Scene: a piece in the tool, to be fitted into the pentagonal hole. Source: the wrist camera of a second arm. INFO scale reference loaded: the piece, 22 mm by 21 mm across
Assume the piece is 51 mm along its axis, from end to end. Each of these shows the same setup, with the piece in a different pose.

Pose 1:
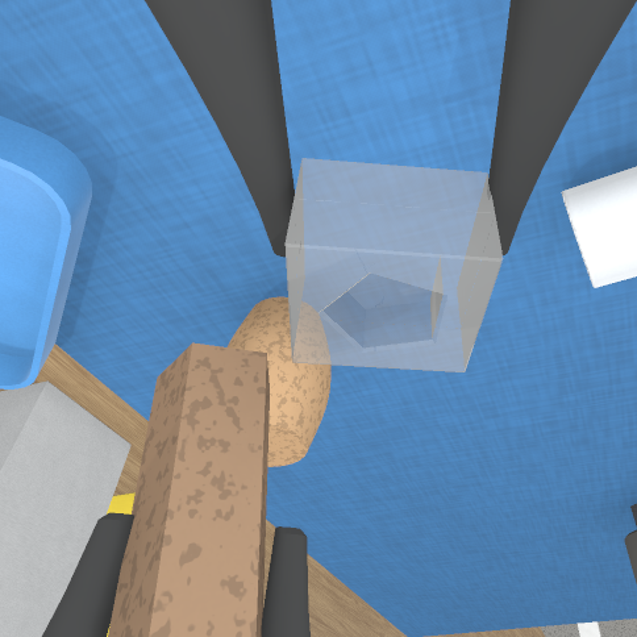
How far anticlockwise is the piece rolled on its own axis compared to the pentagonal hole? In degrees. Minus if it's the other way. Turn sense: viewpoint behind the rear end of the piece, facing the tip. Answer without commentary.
-1

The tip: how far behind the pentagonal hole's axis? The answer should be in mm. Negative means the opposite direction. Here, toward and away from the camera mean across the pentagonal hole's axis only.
17.1

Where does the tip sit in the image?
(219, 374)

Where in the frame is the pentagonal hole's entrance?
(386, 317)

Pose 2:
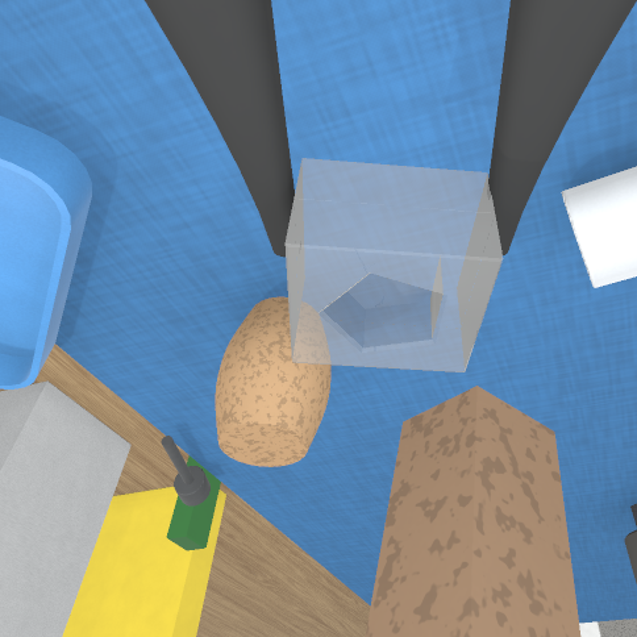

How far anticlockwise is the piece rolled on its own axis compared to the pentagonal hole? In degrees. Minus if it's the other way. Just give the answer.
-7

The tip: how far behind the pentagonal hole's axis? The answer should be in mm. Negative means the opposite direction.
-3.1

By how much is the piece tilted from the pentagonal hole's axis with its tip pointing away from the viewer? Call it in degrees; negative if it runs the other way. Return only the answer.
16

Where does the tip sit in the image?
(477, 443)

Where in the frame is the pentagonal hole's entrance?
(386, 317)

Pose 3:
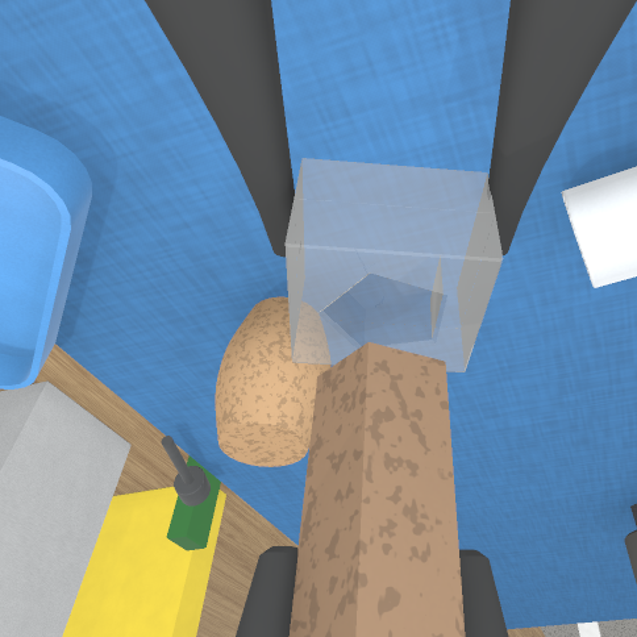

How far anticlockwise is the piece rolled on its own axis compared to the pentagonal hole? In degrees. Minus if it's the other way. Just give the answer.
0

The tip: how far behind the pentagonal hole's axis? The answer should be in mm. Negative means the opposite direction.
0.0

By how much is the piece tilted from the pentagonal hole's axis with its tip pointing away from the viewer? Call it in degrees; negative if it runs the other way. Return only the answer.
0

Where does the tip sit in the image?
(385, 380)

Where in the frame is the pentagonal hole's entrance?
(386, 317)
